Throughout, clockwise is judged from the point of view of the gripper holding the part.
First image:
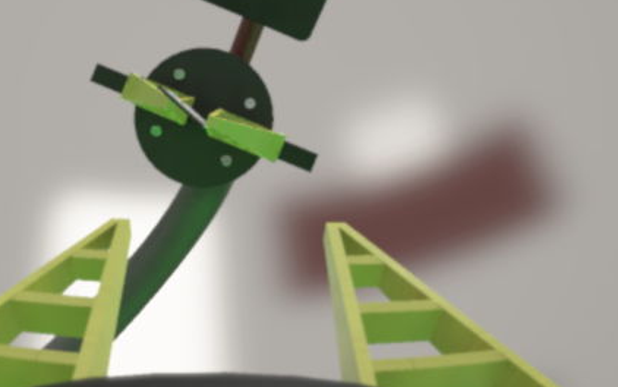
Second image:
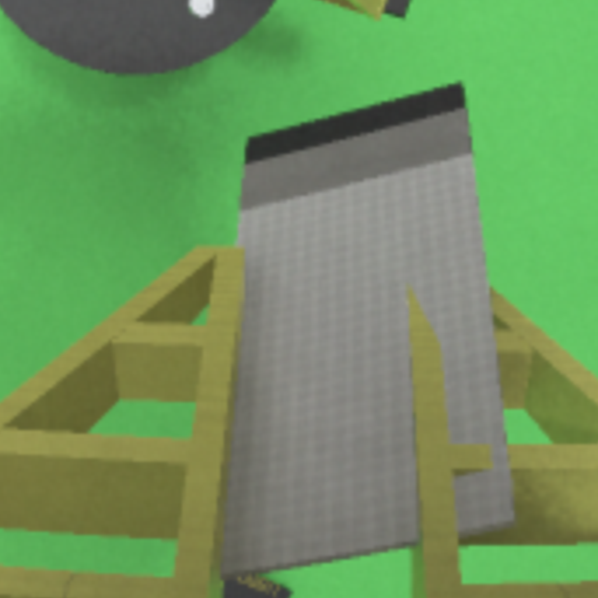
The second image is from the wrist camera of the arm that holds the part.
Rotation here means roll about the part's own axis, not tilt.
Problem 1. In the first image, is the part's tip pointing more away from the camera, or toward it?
toward
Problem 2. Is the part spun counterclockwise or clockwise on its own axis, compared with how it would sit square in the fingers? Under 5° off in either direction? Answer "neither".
counterclockwise
